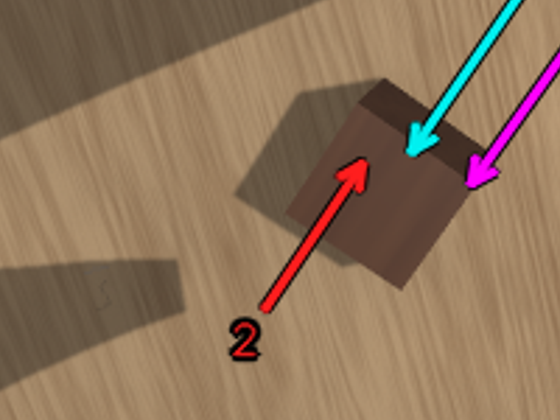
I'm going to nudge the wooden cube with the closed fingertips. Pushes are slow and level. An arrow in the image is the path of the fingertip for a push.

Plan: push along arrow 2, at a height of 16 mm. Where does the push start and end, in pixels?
From [265, 308] to [362, 163]

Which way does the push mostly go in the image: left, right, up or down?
up

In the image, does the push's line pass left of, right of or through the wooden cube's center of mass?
Left of it

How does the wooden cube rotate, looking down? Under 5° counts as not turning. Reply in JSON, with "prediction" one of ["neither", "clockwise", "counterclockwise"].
{"prediction": "clockwise"}
